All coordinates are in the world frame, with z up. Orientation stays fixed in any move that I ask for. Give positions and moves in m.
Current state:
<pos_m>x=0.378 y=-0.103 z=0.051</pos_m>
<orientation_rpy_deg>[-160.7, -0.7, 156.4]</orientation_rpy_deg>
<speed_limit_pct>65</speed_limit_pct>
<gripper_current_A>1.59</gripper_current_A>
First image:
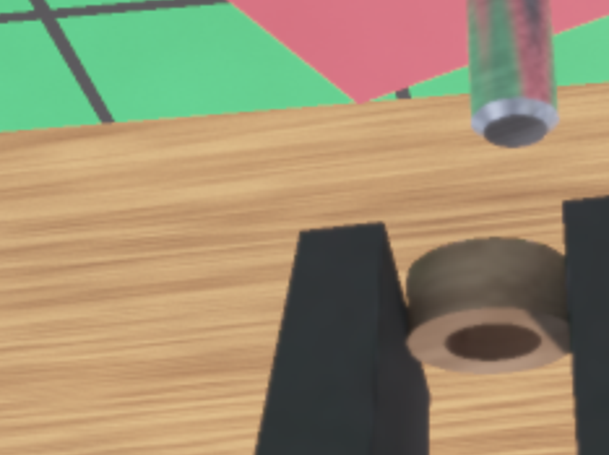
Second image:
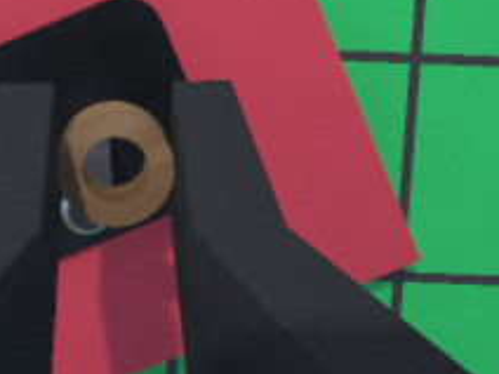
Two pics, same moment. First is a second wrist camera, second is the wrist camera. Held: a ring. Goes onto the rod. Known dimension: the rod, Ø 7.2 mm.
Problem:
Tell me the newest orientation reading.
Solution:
[-160.7, -0.7, 156.4]

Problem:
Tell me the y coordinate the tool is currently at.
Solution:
-0.103

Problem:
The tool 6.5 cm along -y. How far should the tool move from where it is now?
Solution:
x=0.000 y=-0.065 z=0.000
